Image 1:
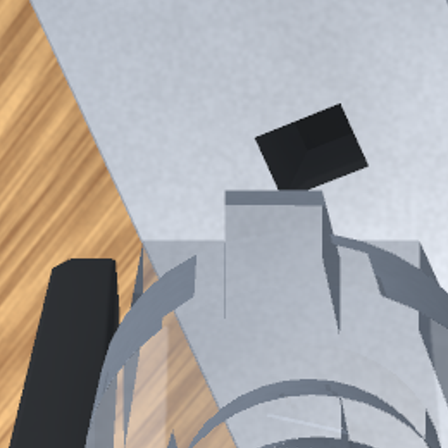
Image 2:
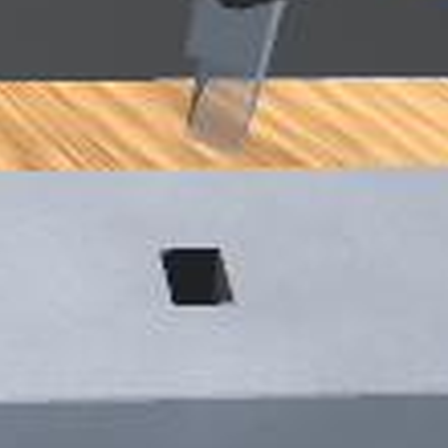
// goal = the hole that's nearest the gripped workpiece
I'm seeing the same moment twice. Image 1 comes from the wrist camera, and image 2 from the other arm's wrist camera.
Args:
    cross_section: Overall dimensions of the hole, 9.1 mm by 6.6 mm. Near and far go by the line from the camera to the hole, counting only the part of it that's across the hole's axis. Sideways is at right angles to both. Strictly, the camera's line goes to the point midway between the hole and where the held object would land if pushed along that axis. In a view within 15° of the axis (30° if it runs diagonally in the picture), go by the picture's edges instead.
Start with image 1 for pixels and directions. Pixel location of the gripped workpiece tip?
(273, 222)

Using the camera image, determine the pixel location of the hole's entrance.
(311, 151)

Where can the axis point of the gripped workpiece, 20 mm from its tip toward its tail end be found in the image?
(282, 299)

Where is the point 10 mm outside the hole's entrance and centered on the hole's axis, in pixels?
(295, 183)

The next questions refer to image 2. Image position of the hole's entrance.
(196, 276)

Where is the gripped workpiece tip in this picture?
(221, 120)

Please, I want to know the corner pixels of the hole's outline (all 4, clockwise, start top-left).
(159, 249), (219, 248), (235, 304), (173, 305)

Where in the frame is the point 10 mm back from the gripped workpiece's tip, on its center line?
(237, 47)

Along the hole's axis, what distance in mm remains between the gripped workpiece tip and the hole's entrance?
20.2 mm

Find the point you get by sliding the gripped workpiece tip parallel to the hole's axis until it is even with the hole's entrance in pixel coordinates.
(196, 274)

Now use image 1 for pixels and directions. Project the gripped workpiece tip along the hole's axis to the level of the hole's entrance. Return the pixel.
(308, 153)

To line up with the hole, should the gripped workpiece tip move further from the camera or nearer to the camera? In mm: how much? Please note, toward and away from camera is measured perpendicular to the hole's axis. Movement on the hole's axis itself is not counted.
Nearer, 0.3 mm

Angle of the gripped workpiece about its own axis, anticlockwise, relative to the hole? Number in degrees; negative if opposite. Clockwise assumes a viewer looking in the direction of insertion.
-25

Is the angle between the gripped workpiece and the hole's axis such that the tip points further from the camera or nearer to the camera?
Further

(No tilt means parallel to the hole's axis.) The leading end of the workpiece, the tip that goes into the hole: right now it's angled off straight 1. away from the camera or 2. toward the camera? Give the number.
1

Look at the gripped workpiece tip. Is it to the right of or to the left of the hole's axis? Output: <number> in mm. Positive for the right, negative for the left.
-0.2

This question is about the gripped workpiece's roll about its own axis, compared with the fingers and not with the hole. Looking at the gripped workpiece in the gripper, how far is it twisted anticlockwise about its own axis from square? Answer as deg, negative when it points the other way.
0

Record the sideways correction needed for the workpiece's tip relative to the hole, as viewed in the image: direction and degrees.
Right, 8°

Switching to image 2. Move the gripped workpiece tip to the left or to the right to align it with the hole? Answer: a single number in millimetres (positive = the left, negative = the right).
-0.1
